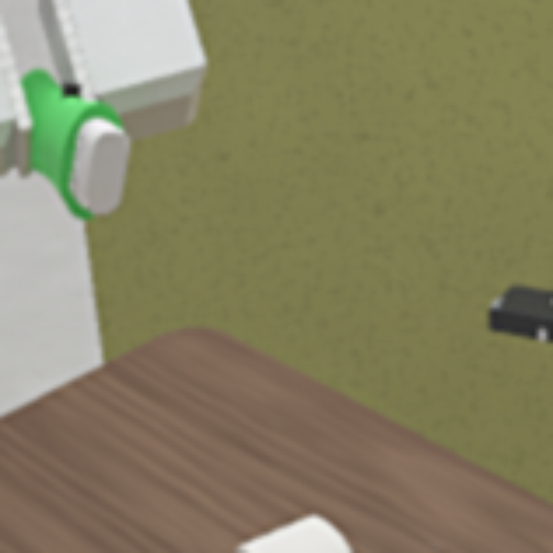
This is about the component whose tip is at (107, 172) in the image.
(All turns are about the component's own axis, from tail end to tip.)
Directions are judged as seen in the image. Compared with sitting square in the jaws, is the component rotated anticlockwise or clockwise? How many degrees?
Clockwise, 21°
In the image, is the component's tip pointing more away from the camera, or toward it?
Toward
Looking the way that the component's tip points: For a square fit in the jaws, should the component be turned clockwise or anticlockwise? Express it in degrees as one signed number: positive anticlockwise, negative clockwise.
-21
